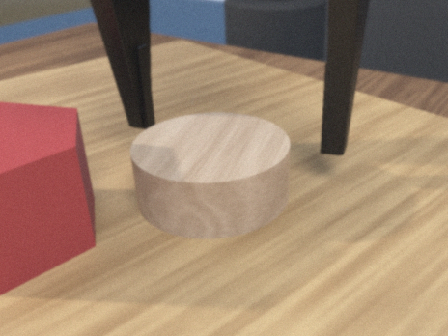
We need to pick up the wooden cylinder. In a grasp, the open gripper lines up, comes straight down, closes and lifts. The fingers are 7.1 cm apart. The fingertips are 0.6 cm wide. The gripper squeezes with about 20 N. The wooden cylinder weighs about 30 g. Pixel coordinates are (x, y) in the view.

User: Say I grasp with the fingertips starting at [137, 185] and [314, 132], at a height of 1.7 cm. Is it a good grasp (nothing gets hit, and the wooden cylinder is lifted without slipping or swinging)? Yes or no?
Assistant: Yes
